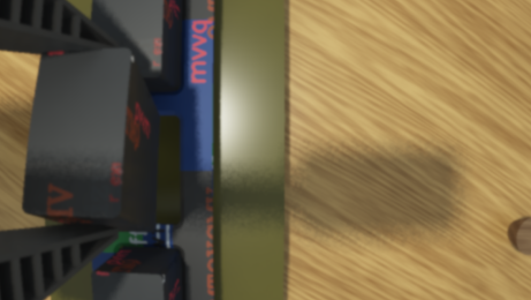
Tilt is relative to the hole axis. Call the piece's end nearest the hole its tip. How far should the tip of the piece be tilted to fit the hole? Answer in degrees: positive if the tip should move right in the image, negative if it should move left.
+3°
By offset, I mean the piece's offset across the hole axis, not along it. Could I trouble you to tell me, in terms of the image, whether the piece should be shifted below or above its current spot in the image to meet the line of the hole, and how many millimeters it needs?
Below, 1.8 mm
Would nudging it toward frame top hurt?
Yes
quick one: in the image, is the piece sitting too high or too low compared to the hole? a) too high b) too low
a
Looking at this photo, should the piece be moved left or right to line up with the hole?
It should be moved right.
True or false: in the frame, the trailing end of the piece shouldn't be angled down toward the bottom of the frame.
False
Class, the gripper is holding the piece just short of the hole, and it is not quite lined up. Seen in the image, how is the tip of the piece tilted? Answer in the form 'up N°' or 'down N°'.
down 15°
